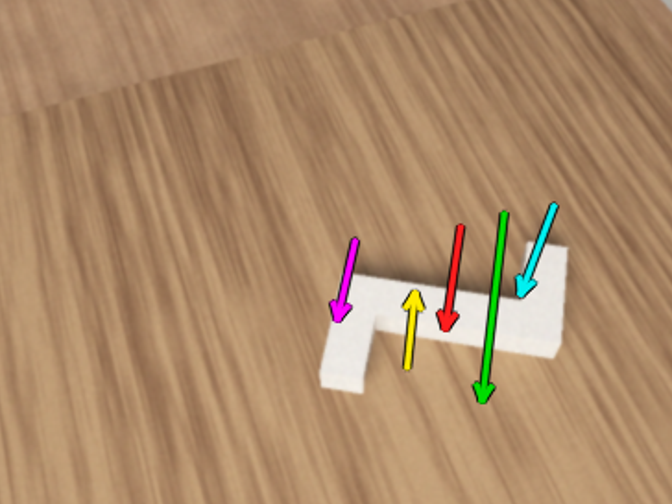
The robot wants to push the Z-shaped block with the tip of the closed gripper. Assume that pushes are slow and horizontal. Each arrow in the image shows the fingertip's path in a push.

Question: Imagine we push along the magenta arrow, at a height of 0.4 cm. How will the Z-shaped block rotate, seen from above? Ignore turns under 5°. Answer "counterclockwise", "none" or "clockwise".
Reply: counterclockwise
